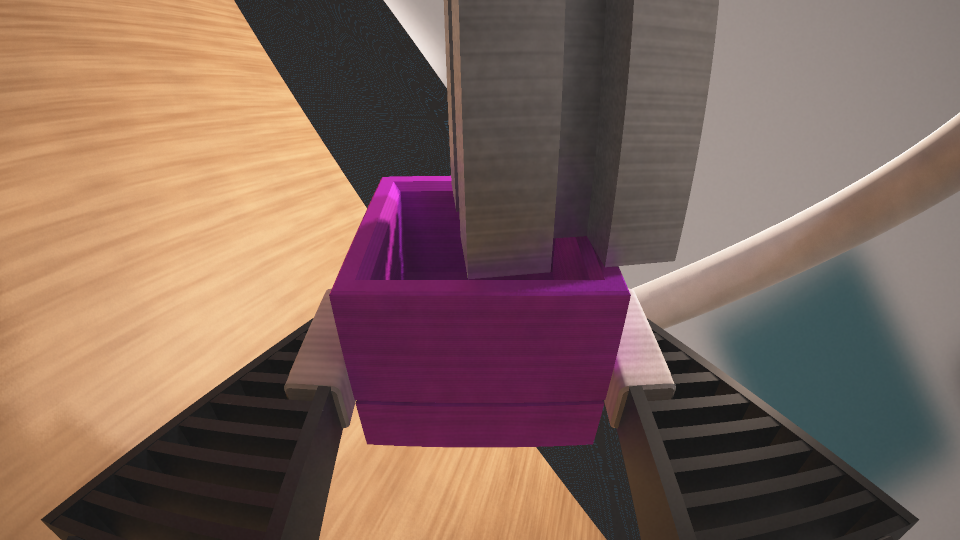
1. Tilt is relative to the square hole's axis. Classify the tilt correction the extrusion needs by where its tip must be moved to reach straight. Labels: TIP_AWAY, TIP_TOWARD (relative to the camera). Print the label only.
TIP_TOWARD
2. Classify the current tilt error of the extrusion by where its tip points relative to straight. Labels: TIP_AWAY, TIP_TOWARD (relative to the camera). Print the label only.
TIP_AWAY
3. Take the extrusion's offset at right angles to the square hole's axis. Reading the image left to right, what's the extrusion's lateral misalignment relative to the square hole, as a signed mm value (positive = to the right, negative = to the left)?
+11 mm
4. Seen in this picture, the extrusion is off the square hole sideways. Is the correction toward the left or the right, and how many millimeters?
Toward the left, 11 mm
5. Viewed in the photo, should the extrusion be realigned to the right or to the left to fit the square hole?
Left
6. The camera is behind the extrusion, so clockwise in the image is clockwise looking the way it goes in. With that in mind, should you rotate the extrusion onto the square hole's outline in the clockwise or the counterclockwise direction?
Rotate it in the clockwise direction.
